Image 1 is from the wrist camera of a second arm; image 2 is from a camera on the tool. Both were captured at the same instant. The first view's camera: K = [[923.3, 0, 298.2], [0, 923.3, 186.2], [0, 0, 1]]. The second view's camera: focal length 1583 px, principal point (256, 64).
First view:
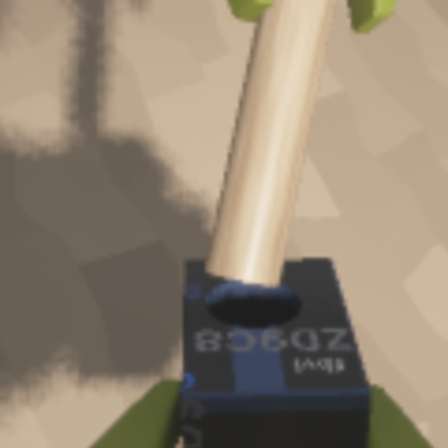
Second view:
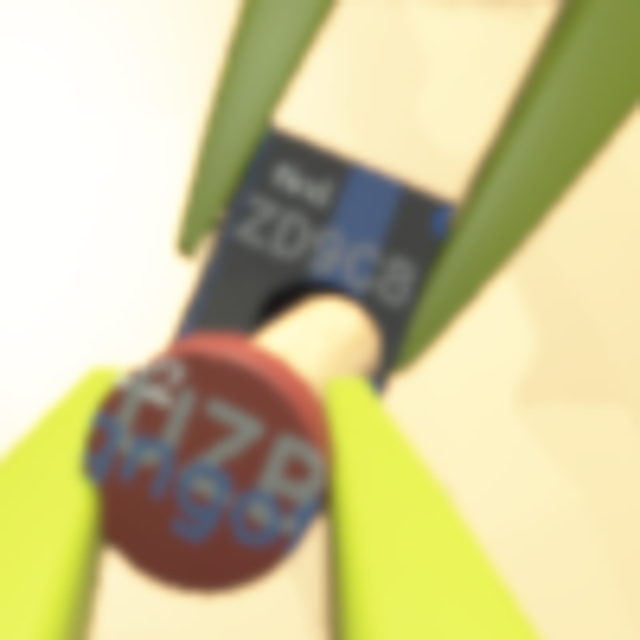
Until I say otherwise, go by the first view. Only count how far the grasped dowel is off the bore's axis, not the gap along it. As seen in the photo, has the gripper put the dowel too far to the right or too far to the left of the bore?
It has put it too far to the left.
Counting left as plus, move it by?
-2.3 mm
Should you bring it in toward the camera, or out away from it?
In toward the camera
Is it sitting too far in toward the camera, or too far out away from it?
Too far out away from it
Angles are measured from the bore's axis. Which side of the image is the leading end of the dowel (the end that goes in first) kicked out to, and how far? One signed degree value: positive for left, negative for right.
10°
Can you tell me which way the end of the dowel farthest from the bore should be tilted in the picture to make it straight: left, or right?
Left
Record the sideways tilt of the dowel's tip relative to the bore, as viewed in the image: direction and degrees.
Left, 10°
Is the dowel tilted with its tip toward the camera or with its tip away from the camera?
It's tilted 25° with its tip toward the camera.
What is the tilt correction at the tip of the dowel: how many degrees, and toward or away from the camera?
25° away from the camera
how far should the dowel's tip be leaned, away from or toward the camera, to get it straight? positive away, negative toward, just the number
+25°
